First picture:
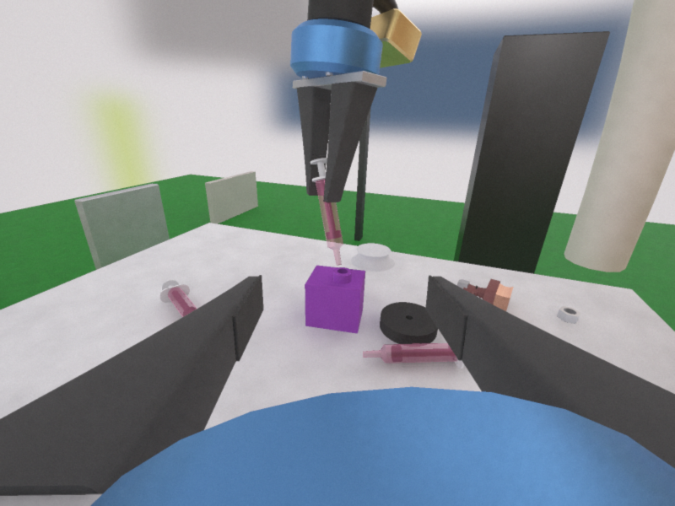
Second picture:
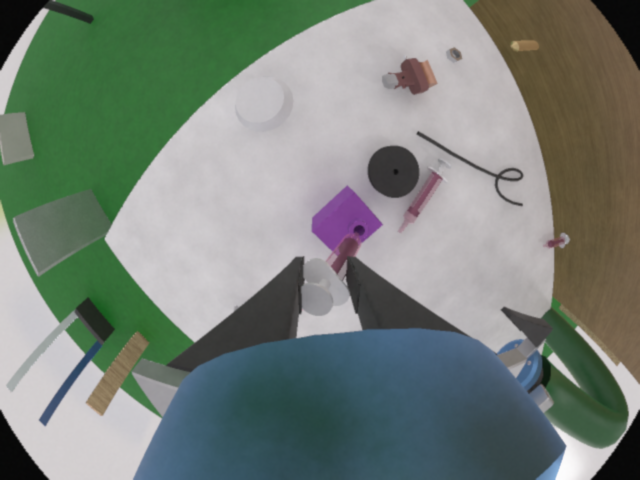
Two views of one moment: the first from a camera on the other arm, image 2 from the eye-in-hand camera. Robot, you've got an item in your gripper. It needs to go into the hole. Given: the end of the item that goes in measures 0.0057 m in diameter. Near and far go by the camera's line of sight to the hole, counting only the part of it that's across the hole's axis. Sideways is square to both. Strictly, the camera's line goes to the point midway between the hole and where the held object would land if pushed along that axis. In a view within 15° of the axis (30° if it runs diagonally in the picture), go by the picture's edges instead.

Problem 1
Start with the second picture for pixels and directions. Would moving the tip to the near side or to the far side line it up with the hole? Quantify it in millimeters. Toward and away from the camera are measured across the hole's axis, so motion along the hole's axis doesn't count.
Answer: 0 mm
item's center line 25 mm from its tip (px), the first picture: (333, 236)
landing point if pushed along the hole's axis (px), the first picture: (338, 270)
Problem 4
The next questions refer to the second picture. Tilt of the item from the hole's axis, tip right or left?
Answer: right
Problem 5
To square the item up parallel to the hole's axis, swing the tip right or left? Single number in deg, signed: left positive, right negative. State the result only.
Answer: +18
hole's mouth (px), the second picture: (359, 230)
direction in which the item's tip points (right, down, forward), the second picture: [0.35, -0.33, 0.88]
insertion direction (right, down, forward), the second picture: [-0.02, -0.36, 0.93]
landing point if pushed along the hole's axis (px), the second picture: (355, 233)
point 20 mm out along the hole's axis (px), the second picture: (364, 239)
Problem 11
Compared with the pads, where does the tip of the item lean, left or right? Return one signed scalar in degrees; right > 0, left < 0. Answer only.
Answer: +21
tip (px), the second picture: (356, 235)
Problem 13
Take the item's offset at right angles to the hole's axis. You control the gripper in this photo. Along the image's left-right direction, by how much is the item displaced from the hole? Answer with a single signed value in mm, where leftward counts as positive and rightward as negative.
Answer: +4 mm
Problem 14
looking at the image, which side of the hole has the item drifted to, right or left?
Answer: left
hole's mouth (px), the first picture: (342, 271)
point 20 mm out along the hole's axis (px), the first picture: (343, 250)
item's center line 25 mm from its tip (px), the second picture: (349, 247)
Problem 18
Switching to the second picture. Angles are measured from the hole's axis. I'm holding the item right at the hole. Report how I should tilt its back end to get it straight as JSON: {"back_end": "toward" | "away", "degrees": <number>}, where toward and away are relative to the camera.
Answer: {"back_end": "away", "degrees": 11}
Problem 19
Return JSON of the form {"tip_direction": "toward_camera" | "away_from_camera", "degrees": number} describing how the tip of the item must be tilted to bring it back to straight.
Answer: {"tip_direction": "toward_camera", "degrees": 11}
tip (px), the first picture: (338, 264)
